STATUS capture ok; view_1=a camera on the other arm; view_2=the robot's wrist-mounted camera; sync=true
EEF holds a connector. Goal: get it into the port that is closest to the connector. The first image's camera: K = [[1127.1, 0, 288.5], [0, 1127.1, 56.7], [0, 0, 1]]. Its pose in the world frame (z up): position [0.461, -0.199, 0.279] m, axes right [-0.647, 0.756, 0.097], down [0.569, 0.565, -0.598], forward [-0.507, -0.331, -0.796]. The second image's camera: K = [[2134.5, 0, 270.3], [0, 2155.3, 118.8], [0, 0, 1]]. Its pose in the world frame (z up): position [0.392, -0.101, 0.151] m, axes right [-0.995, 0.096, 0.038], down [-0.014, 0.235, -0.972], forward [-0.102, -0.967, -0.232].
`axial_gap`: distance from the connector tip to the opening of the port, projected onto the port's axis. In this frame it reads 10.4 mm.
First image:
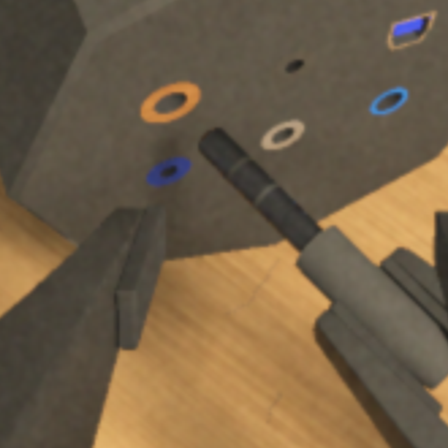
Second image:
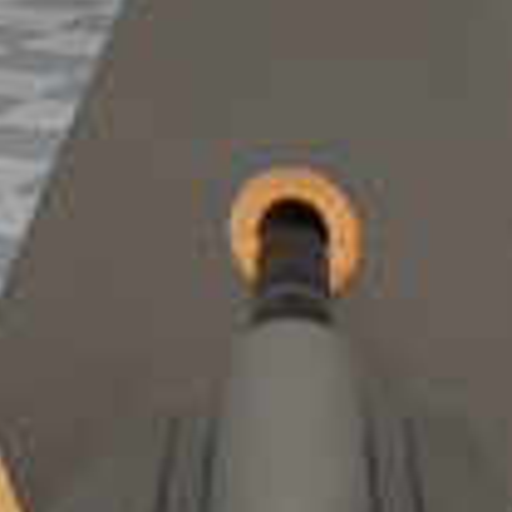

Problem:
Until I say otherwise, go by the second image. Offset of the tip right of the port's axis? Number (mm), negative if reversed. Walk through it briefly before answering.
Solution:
Tip at (292, 260), port at (293, 234)
Gap along the axis ≈ 10.4 mm
Pushed straight in, it lands at (331, 228)
Its miss has a component of 38.5 px right
Scale that way ≈ 10.58 px/mm
Offset = 38.5 / 10.58 = 3.6 mm
Answer: 3.6

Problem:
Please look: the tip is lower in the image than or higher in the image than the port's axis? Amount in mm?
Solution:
higher, 0.9 mm
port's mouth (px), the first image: (170, 103)
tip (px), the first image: (207, 137)
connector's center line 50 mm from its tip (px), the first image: (395, 326)
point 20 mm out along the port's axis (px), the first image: (207, 186)
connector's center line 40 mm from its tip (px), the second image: (290, 443)
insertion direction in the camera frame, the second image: [0.34, -0.21, 0.92]
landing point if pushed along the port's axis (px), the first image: (188, 94)

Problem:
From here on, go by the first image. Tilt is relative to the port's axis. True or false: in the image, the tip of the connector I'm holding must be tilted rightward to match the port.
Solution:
True

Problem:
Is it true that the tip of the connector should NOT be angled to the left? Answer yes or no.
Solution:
yes
